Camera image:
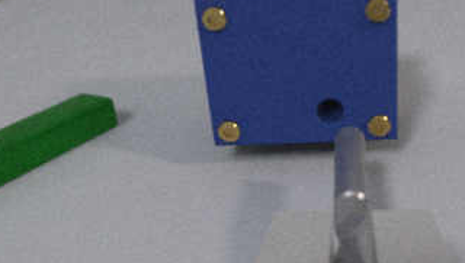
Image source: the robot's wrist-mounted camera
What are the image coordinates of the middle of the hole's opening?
(330, 112)
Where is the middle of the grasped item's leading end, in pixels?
(349, 138)
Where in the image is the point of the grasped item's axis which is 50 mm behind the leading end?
(352, 245)
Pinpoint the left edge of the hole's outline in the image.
(316, 111)
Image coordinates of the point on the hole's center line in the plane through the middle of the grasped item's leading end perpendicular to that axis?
(328, 142)
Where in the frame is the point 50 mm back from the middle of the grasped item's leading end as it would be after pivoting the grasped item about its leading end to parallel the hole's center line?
(351, 244)
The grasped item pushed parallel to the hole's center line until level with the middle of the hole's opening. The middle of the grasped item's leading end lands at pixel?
(349, 108)
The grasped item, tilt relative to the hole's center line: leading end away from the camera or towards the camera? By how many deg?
0°
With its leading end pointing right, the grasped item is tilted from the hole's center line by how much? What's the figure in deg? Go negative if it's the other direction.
0
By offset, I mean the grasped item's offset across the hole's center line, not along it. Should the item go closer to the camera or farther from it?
Farther
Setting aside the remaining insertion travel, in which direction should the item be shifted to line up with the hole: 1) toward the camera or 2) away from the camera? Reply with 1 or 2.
2
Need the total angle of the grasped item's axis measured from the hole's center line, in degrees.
0°
